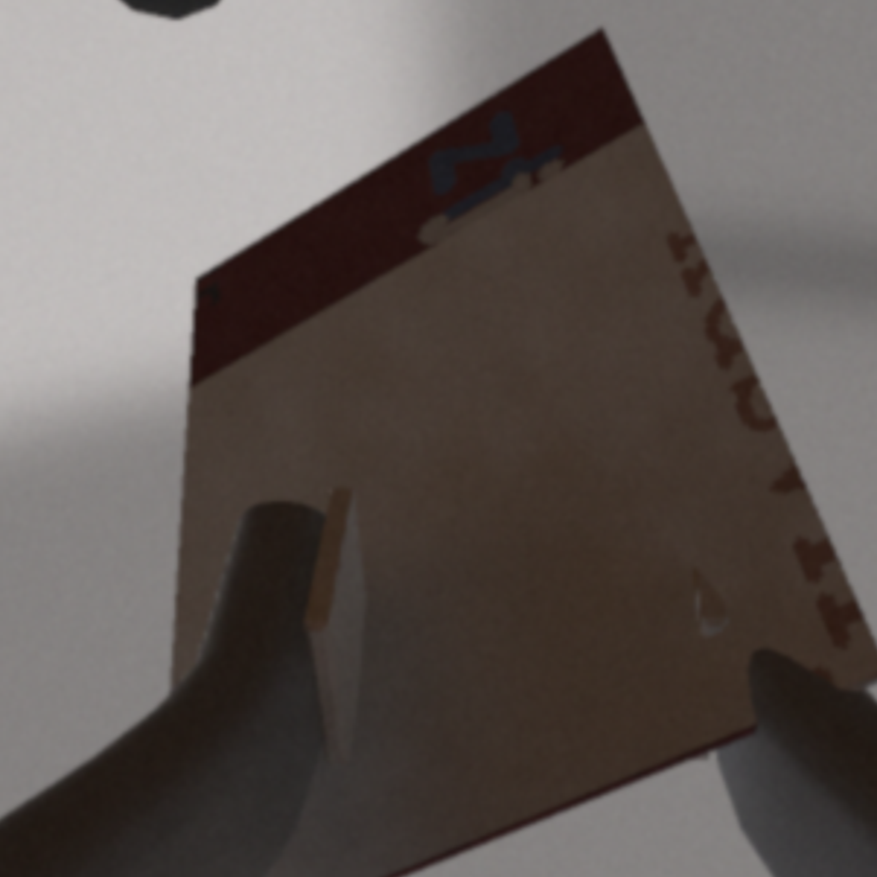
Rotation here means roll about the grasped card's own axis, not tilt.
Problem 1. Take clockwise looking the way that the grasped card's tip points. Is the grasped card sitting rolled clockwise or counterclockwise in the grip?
counterclockwise
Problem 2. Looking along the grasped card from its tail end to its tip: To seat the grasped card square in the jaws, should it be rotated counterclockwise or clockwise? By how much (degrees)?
clockwise, 28 degrees
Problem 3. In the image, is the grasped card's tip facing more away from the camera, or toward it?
away
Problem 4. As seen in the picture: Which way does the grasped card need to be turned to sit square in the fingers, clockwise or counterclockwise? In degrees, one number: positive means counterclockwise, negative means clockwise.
-28
